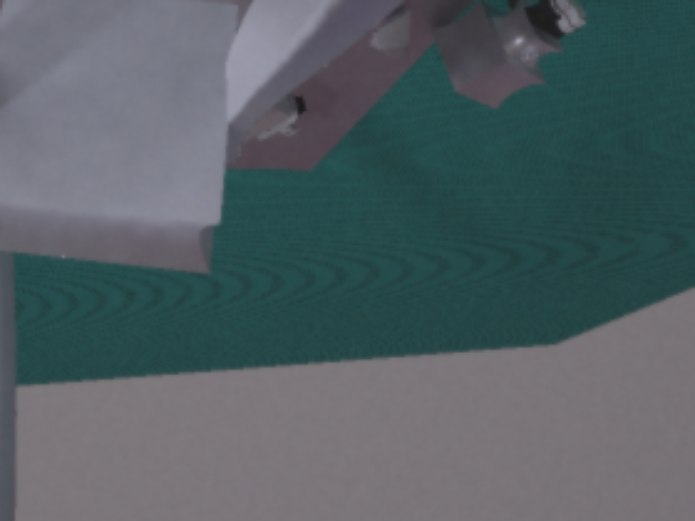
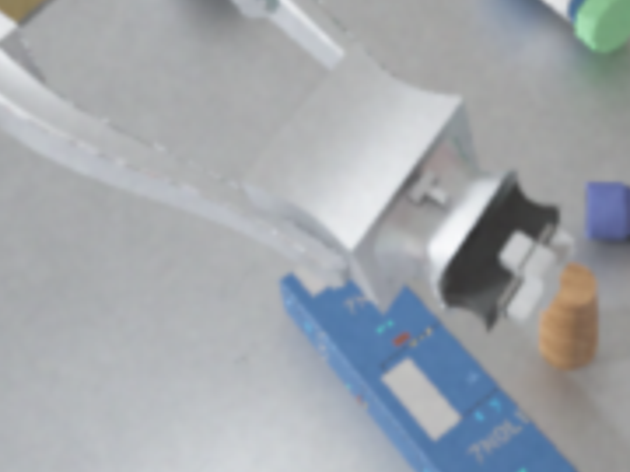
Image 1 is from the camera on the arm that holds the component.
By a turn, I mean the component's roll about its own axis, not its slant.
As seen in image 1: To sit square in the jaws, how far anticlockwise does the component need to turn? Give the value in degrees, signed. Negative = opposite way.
6
